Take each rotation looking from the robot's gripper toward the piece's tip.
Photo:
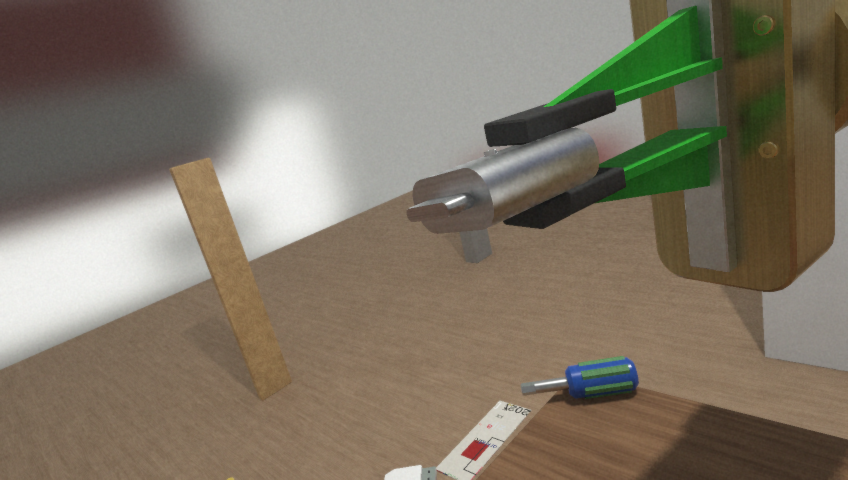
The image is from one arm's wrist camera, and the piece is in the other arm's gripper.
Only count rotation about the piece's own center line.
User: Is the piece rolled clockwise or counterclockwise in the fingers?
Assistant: clockwise
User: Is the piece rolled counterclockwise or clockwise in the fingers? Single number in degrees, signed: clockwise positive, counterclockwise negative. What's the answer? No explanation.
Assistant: 9
